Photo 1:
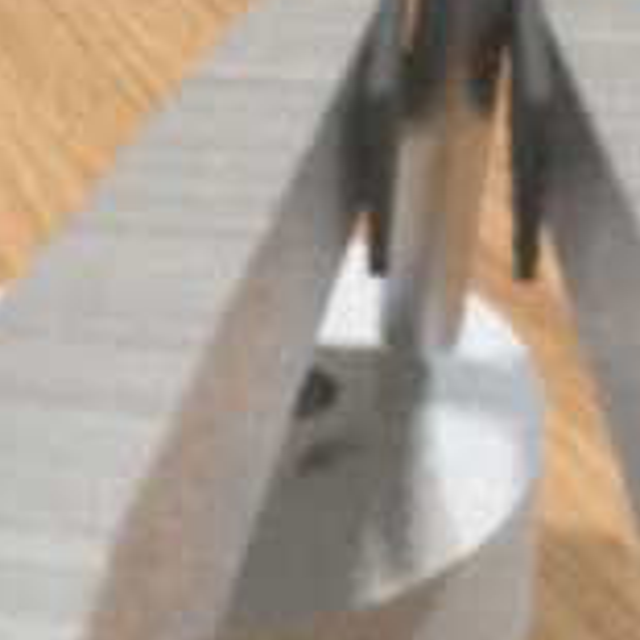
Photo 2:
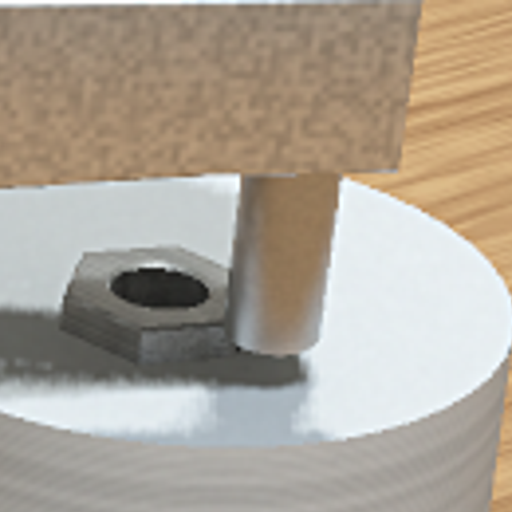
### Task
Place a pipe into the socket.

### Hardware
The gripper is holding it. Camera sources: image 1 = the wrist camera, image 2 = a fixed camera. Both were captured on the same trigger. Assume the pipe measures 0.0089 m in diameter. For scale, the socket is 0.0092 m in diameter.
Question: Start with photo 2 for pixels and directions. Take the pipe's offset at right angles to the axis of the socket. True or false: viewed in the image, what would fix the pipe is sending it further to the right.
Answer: False

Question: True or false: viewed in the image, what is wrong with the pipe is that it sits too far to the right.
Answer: True
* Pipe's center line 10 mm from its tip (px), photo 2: (284, 233)

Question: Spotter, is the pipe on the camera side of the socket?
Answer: Yes

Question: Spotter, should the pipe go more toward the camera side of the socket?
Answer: No
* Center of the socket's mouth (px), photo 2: (160, 285)
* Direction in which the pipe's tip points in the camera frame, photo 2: [-0.09, 0.77, 0.63]
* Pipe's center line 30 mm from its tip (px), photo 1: (455, 64)
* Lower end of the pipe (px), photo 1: (418, 330)
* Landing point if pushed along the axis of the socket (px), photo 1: (418, 343)
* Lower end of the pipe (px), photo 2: (271, 329)
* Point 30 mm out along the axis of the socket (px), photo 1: (283, 113)
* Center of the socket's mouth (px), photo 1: (290, 387)
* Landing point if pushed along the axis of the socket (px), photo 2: (269, 346)
